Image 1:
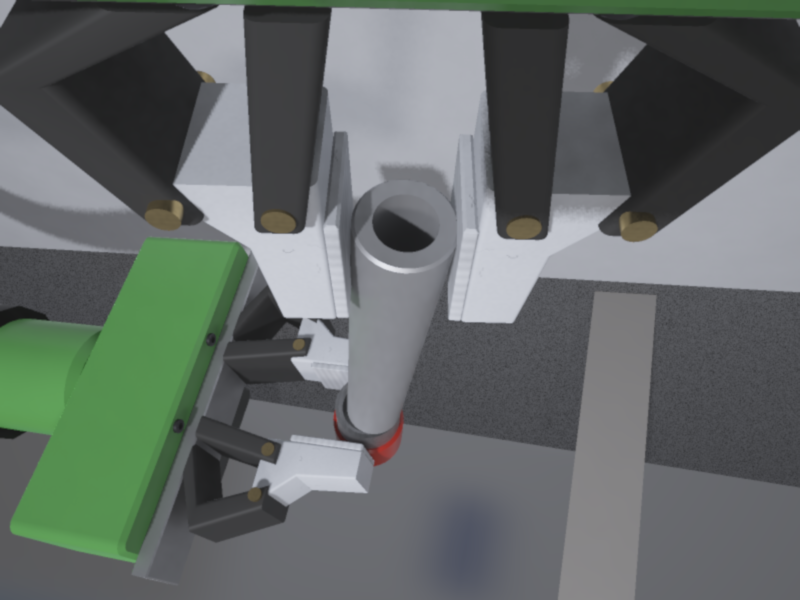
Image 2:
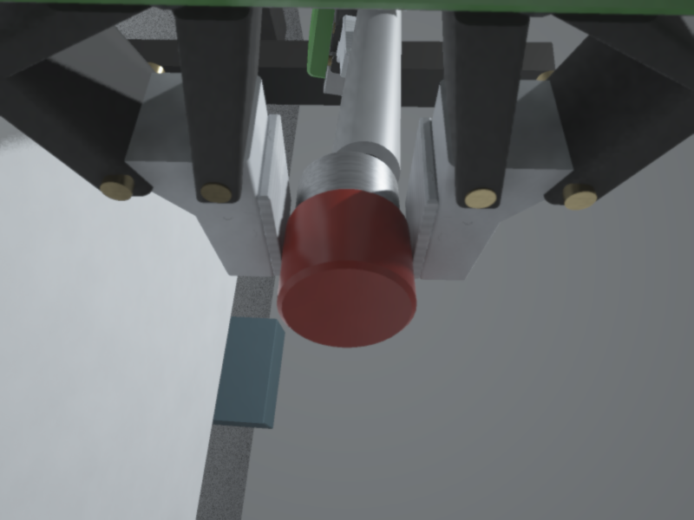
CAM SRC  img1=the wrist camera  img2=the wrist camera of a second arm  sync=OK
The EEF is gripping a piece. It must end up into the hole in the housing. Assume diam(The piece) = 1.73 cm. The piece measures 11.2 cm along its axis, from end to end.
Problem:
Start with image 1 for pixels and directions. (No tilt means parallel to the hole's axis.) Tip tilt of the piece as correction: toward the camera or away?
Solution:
As correction, the tip should be tilted 5° toward the camera.

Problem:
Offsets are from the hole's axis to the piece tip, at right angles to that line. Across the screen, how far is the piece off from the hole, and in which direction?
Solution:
2.0 mm to the right

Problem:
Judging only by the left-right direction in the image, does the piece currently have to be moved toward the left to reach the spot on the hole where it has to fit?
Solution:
Yes

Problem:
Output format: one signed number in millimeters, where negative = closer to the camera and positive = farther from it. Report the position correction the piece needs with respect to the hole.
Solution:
4.7

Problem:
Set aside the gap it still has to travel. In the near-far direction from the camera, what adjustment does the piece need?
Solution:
Move it farther from the camera.

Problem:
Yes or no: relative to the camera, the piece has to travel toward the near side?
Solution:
No

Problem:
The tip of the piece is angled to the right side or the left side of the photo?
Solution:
It is angled to the left side.

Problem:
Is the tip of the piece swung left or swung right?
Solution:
It's swung left.

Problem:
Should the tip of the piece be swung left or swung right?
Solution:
It should be swung right.
